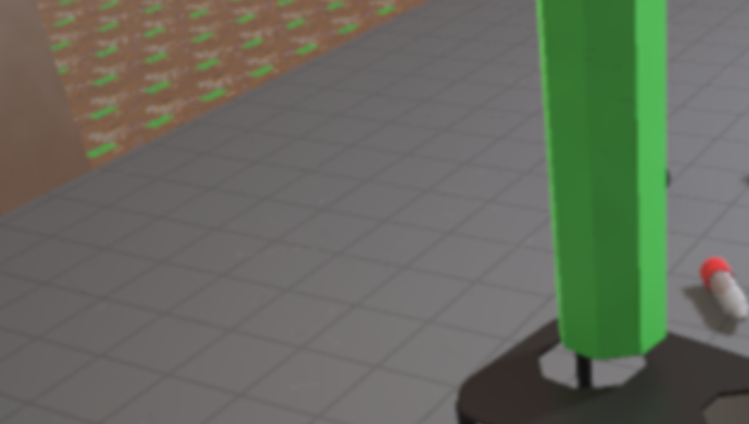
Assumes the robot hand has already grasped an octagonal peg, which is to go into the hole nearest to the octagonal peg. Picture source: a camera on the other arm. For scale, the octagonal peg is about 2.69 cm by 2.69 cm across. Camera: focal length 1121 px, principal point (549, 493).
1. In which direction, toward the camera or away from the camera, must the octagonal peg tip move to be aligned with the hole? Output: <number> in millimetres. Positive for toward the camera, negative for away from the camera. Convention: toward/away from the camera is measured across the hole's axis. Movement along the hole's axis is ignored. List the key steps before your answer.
Bottom at (611, 333), hole at (592, 358)
Gap along the axis ≈ 7.3 mm
Pushed straight in, it lands at (612, 356)
Its miss has a component of 0.8 px away from the camera
Scale that way ≈ 1.95 px/mm
Offset = 0.8 / 1.95 = 0.4 mm
Answer: +0.4
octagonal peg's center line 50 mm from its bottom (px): (605, 151)
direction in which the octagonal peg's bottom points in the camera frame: [0.06, 0.78, 0.62]
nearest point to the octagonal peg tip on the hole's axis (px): (590, 335)
